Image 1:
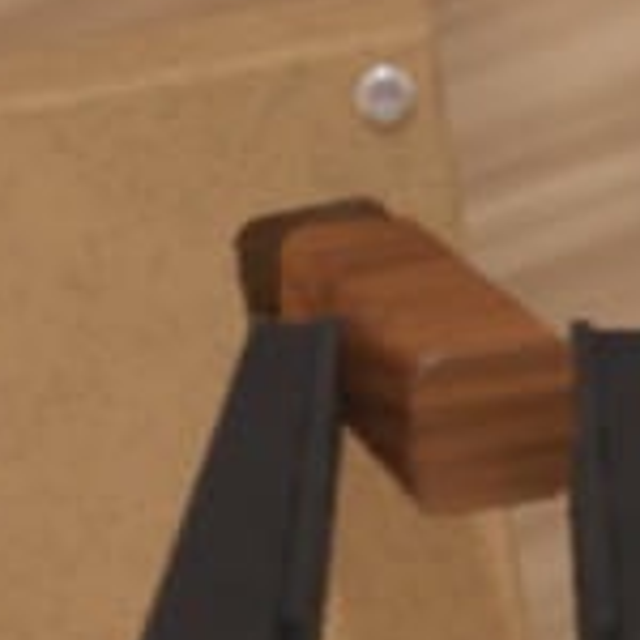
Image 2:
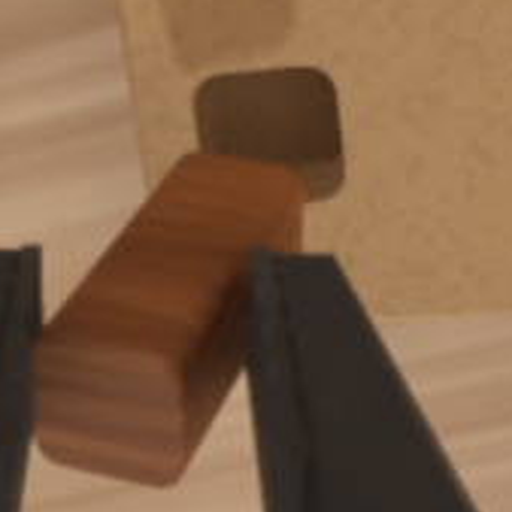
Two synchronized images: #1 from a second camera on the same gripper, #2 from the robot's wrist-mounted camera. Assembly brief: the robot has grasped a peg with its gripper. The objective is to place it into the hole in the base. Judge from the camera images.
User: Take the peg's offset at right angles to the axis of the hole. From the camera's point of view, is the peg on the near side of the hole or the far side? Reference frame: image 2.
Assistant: The far side.

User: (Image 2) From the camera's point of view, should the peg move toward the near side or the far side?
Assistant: Toward the near side.

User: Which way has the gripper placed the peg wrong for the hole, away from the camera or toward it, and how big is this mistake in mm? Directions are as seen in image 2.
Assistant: Away from the camera, 4 mm.

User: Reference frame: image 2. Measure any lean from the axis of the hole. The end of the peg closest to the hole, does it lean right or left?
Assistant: It leans right.

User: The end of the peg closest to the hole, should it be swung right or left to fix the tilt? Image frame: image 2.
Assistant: It should be swung left.

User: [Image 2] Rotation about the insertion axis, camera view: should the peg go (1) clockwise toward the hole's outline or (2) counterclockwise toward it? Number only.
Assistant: 2

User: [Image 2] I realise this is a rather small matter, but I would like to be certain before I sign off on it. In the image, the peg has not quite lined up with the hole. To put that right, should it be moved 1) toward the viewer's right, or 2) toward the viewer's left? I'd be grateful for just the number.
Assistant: 1

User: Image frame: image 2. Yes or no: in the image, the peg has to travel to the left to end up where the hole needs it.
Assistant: No

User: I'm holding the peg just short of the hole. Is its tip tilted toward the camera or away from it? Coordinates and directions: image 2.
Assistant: Toward the camera.

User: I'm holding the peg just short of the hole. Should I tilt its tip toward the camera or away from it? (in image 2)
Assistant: Away from the camera.

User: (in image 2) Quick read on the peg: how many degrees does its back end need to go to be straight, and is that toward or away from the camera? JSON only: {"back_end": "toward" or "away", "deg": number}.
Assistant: {"back_end": "toward", "deg": 9}
